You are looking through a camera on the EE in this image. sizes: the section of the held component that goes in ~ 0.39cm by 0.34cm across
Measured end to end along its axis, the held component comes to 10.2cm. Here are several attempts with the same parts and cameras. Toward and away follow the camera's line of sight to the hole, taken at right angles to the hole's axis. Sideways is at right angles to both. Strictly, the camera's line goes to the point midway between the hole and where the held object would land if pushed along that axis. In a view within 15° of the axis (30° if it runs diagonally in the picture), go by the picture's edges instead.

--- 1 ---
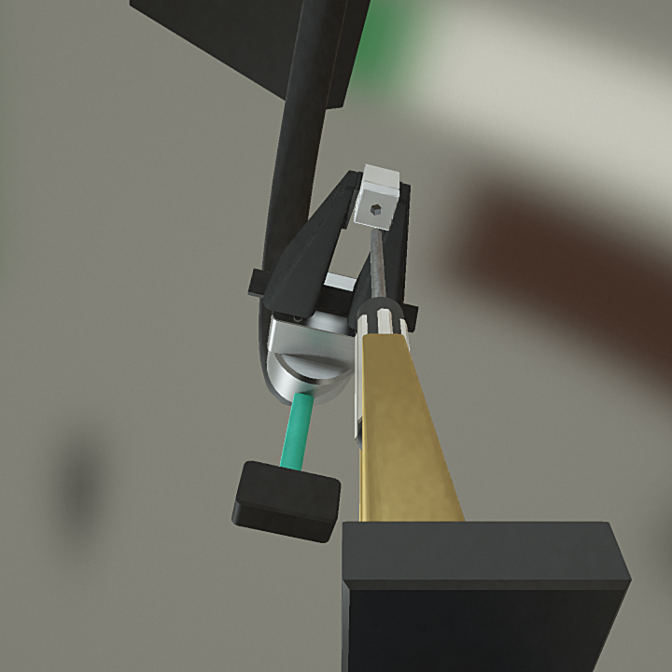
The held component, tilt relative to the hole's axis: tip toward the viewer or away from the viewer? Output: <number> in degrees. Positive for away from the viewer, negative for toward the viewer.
1

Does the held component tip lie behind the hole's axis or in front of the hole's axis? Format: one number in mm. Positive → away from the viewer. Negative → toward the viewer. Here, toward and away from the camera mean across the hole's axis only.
-1
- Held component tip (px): (375, 233)
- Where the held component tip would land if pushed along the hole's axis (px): (377, 206)

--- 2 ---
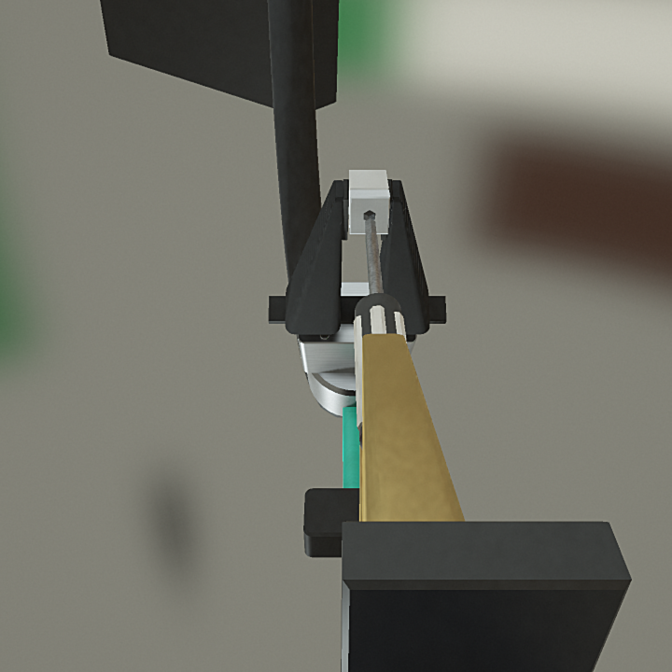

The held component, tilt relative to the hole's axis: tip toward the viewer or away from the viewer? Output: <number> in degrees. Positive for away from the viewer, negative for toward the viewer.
0

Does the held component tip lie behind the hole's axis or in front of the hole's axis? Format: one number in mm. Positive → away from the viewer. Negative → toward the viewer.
0
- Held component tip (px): (370, 223)
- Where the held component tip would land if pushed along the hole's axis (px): (369, 216)

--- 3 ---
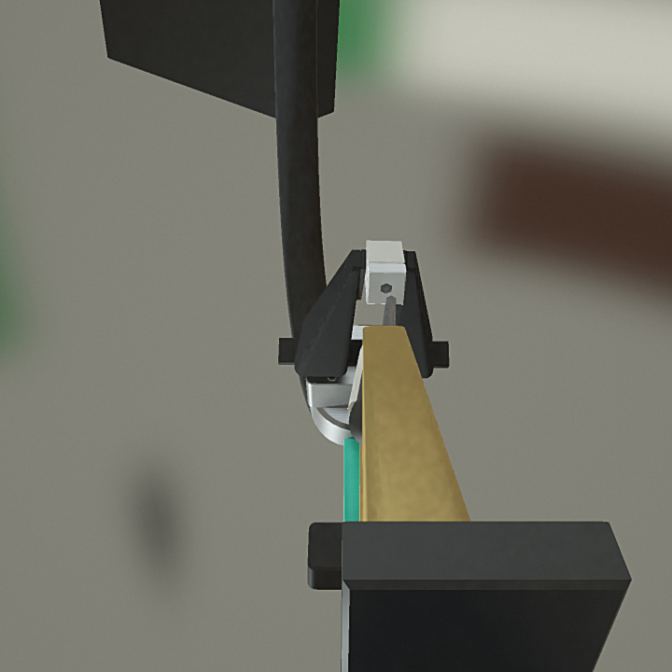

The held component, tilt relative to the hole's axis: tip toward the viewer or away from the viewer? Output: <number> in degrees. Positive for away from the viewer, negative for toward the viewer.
19
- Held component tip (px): (391, 300)
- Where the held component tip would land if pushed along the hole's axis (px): (389, 288)

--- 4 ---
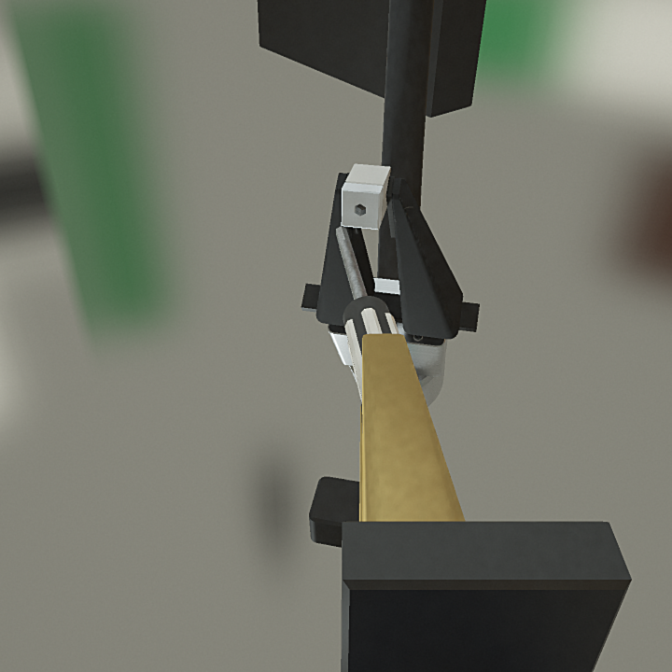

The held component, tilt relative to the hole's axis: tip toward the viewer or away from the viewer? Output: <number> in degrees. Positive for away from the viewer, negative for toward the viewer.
9

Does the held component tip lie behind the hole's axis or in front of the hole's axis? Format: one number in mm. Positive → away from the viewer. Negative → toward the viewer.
4
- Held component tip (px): (341, 231)
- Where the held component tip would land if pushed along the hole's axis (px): (348, 215)

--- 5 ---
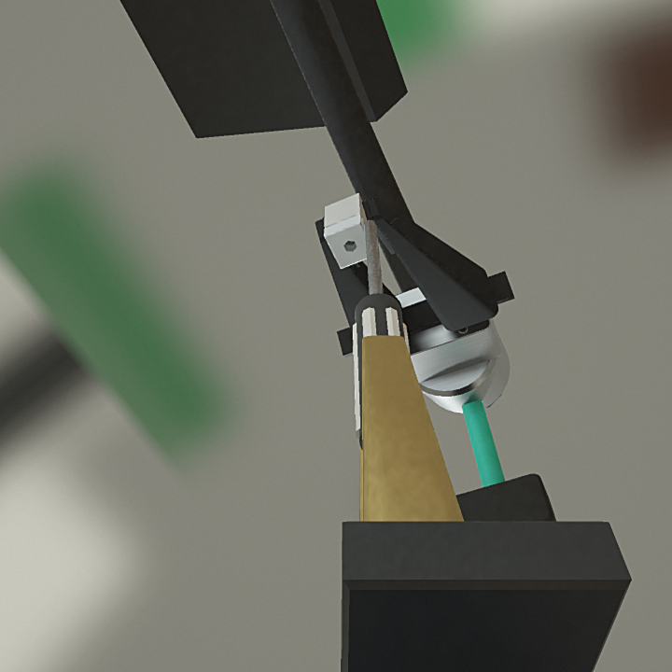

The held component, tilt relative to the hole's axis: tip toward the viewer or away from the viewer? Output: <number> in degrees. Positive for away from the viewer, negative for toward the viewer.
0

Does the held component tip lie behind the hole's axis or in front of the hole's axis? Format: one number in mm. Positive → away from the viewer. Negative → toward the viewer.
-8
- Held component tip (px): (370, 224)
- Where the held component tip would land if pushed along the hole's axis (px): (370, 224)

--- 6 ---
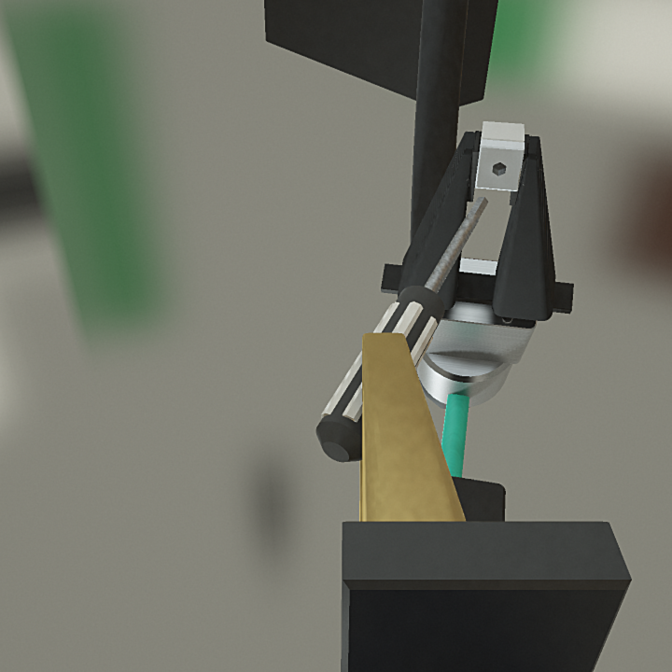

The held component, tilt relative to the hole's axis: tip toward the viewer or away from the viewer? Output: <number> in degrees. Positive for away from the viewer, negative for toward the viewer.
-8

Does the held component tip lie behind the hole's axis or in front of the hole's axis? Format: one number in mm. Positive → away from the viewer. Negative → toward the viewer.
7
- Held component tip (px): (482, 201)
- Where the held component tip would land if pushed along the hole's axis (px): (483, 191)

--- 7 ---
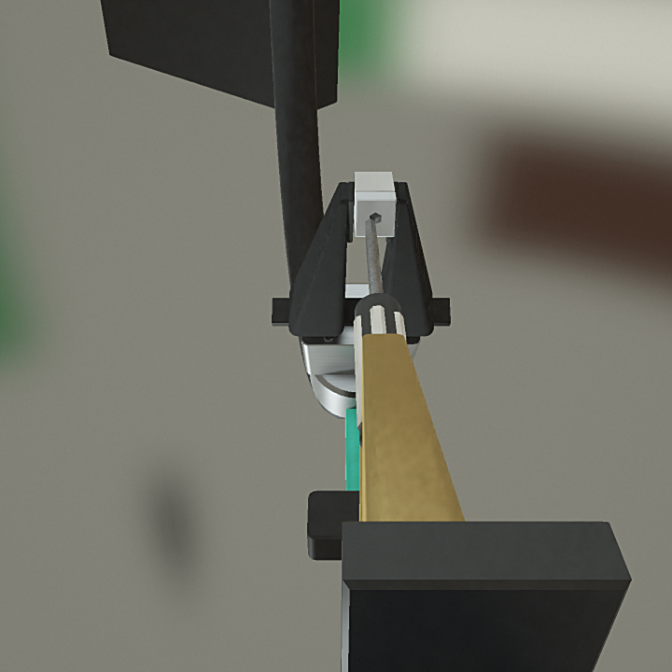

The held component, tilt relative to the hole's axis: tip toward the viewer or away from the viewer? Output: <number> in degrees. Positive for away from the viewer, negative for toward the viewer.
0

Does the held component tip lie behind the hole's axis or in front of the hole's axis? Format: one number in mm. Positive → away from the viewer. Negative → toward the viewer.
0
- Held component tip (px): (370, 223)
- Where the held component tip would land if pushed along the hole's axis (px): (369, 218)

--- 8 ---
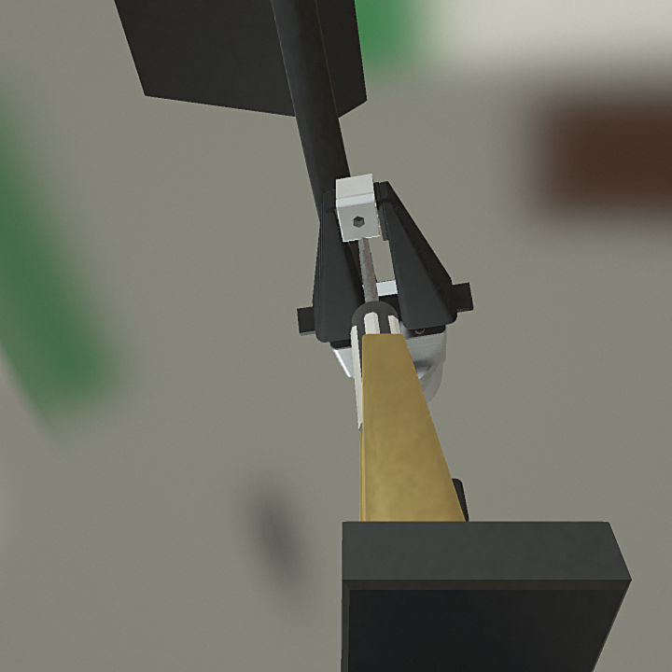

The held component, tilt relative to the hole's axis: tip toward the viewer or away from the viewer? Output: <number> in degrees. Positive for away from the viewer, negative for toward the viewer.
4

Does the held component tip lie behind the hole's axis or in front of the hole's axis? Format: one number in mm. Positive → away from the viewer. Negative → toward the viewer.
2
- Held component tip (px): (363, 242)
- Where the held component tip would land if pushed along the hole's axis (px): (362, 228)
